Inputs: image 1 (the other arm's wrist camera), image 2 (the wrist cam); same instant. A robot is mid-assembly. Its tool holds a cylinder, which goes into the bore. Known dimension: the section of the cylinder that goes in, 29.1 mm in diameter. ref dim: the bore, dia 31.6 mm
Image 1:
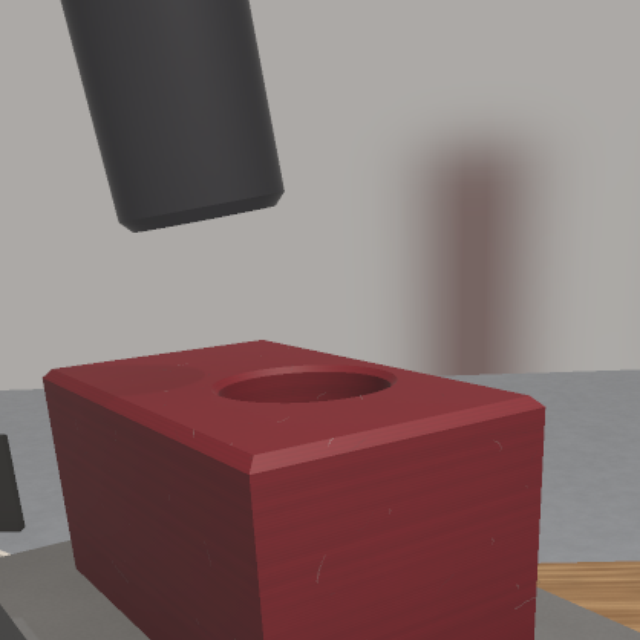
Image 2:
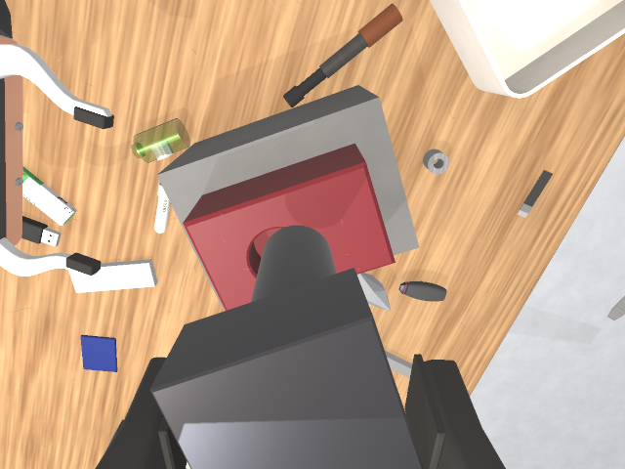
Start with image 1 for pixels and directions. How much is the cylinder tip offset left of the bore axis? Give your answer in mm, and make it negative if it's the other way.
15.3
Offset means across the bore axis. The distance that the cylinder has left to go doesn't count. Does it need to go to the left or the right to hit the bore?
right
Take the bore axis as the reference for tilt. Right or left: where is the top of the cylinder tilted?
left
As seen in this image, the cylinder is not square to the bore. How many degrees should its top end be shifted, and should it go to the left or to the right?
8 degrees, to the right
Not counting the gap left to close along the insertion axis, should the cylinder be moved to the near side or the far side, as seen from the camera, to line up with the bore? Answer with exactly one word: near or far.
near
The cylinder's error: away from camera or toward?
Away from the camera.
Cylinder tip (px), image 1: (205, 219)
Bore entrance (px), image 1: (304, 382)
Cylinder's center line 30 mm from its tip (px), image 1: (160, 21)
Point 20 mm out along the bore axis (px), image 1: (297, 266)
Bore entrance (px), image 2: (280, 258)
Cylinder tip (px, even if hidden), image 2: (297, 257)
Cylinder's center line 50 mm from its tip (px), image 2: (297, 307)
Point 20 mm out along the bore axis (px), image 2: (278, 277)
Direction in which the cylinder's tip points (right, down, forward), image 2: [-0.04, -0.26, 0.96]
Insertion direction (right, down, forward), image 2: [-0.02, -0.39, 0.92]
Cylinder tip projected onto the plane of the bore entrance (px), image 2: (297, 231)
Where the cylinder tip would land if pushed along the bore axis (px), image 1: (220, 380)
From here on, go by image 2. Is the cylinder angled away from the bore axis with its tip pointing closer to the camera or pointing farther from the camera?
Farther
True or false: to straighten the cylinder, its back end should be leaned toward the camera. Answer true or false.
false
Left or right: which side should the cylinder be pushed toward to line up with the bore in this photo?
left
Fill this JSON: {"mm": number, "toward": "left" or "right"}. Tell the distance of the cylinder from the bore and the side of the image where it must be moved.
{"mm": 7.3, "toward": "left"}
